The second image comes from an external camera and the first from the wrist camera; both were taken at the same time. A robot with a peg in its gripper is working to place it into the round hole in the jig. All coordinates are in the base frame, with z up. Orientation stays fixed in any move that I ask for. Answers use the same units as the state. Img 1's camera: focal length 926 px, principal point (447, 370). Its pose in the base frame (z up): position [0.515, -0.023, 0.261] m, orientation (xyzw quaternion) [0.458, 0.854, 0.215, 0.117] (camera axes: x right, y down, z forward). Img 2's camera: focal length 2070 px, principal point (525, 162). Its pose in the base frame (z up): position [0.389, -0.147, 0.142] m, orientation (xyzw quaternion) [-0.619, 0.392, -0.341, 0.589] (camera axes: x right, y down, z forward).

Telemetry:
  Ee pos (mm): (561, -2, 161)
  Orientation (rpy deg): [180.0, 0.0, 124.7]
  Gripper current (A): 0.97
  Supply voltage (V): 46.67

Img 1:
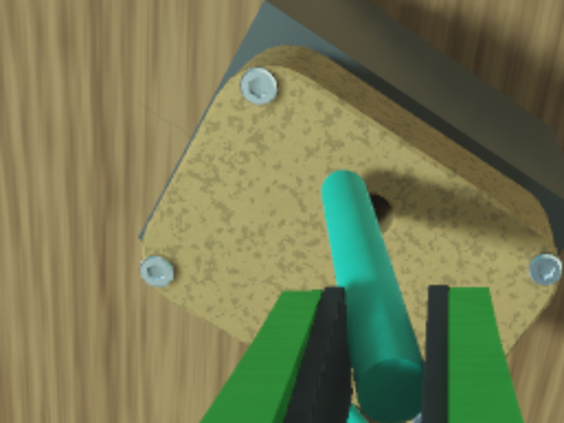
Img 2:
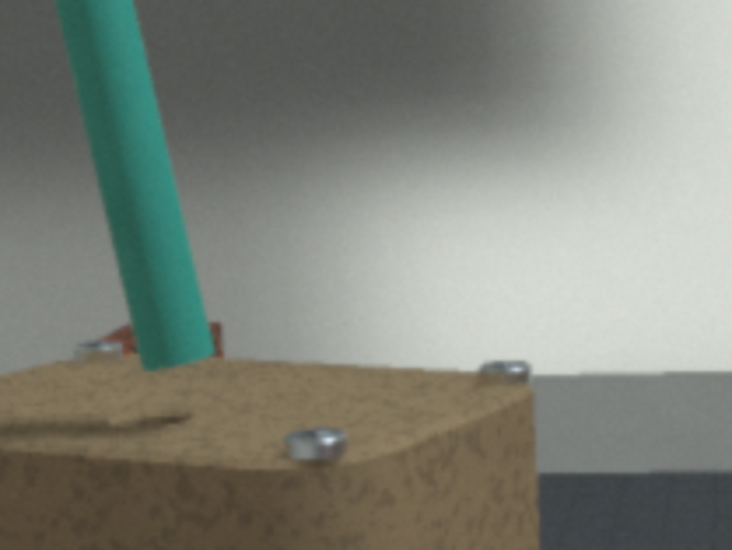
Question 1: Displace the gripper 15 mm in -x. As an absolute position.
(546, -2, 161)
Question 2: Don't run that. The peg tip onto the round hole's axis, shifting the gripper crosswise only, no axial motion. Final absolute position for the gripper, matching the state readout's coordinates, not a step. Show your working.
Now at (561, -2, 161)
Move by (4, 7, 0)
x: 561 + 4 = 565
y: -2 + 7 = 5
z: 161 + 0 = 161
So: (565, 5, 161)
